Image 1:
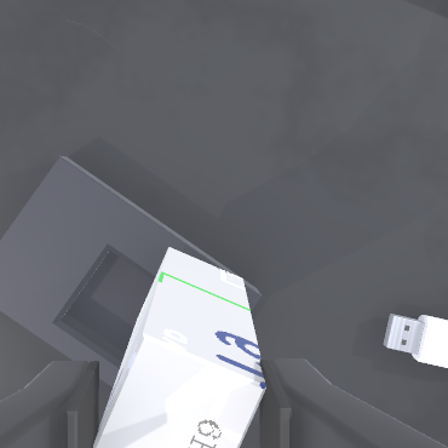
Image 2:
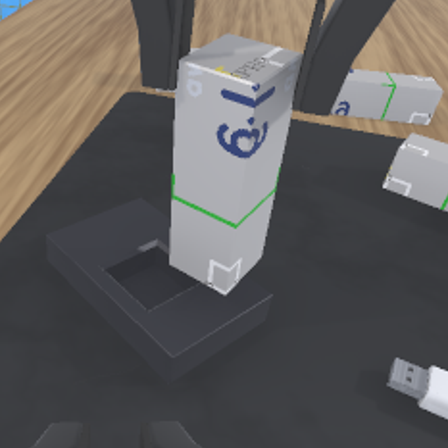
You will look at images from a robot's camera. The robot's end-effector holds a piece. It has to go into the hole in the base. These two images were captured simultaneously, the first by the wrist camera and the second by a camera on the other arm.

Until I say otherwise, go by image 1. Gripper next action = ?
Swing the piece's rear end 3° right and 5° up in the image, pivoting on its leading end. Roll it 11° clockwise, as seen from its rear end. Move the piece 24 mm left and 5 mm down in the image. Then push it straight in.
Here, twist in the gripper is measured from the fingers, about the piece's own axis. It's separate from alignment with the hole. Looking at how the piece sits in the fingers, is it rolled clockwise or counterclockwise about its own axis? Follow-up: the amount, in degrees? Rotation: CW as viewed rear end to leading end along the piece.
clockwise, 23°
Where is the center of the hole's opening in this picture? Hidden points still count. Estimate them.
(119, 309)
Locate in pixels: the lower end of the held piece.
(189, 298)
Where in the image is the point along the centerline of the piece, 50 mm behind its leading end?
(184, 355)
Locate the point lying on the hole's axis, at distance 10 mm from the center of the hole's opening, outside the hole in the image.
(116, 316)
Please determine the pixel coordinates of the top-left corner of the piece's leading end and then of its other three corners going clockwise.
(170, 248), (240, 279), (209, 347), (139, 318)
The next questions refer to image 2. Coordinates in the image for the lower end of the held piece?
(215, 261)
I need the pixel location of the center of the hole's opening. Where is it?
(153, 272)
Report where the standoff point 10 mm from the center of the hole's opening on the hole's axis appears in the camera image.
(155, 254)
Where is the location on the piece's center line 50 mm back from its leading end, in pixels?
(228, 156)
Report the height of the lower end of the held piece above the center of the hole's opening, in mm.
9 mm
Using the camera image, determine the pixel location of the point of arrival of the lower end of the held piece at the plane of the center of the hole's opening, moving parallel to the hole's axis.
(212, 277)
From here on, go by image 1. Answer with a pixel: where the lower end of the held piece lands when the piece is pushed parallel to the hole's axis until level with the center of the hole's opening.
(189, 293)
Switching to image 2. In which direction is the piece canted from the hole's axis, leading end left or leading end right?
right
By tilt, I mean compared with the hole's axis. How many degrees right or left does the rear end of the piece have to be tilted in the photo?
4° right.
